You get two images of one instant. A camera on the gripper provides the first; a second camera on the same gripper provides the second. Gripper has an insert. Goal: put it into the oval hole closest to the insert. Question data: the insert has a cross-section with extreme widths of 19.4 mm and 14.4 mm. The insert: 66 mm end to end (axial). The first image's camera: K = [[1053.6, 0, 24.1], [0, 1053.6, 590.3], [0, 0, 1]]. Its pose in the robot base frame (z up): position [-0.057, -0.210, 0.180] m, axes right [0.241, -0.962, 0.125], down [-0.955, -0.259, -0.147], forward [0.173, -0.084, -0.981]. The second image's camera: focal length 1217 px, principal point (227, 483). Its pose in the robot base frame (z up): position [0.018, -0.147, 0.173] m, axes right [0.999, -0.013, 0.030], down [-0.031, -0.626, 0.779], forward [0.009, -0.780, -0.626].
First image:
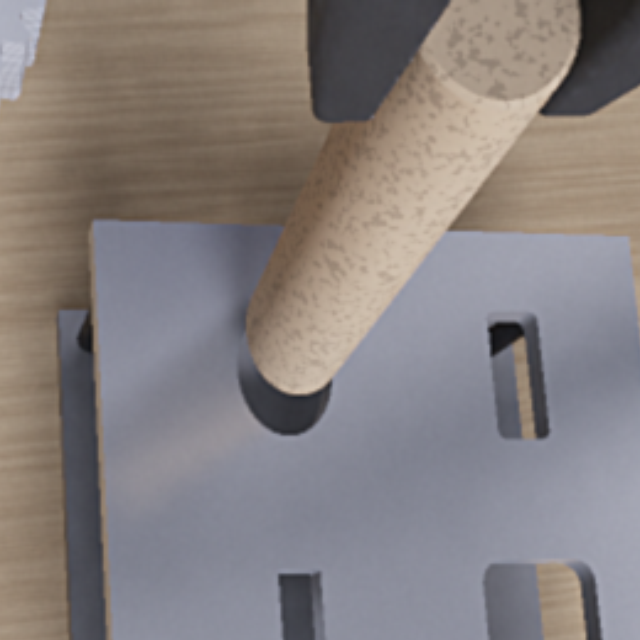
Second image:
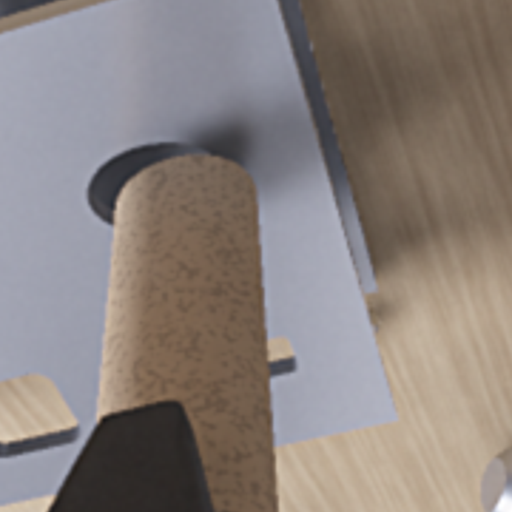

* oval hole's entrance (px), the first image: (284, 371)
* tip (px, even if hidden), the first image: (295, 331)
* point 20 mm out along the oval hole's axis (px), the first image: (341, 317)
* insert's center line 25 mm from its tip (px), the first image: (346, 245)
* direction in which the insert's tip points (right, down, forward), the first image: [0.00, 0.17, 0.99]
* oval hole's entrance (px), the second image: (156, 188)
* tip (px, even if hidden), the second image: (186, 203)
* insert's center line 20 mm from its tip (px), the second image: (185, 288)
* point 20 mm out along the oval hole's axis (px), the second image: (154, 287)
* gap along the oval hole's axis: 4.8 mm
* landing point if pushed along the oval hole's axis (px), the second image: (186, 180)
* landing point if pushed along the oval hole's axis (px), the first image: (282, 343)

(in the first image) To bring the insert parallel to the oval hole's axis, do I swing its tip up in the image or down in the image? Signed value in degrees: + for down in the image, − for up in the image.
-1.2

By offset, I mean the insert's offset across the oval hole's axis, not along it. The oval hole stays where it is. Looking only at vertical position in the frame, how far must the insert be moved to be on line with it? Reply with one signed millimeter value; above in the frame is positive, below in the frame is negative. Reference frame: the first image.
-4.4 mm

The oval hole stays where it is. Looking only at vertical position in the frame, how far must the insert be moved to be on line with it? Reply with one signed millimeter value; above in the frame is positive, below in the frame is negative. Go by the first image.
-4.4 mm

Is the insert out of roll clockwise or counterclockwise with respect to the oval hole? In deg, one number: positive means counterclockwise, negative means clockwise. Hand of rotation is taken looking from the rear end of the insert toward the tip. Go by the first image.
-0.6

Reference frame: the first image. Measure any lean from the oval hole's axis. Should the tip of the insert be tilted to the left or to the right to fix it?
The tip should be tilted to the left.

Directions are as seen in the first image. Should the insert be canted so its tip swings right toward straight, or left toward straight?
Left

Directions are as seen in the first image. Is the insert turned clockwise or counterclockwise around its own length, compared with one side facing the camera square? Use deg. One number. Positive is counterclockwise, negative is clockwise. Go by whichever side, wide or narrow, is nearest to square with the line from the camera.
33.0
